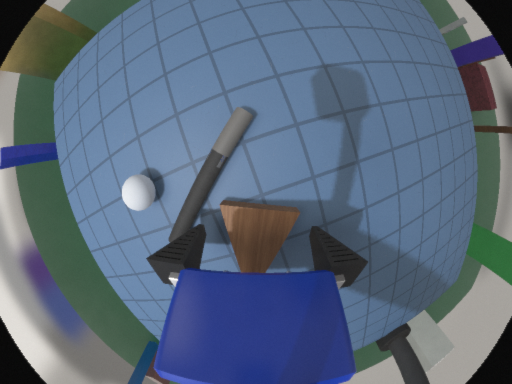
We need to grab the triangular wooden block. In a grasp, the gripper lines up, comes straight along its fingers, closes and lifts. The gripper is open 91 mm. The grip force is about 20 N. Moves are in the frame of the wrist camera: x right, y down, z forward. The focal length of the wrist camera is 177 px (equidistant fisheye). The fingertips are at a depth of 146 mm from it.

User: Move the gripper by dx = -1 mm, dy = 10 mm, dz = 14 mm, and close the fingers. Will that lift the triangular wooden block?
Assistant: Yes

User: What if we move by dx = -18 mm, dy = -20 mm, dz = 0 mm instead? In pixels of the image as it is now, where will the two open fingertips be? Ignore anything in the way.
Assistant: (185, 206) and (290, 209)
